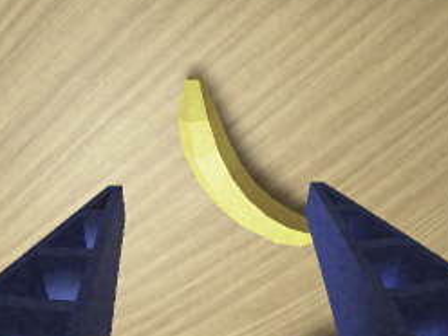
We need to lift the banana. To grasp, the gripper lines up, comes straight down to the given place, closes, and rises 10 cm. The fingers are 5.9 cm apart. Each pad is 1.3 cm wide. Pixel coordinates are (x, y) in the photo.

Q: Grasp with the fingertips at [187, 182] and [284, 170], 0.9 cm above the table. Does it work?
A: Yes
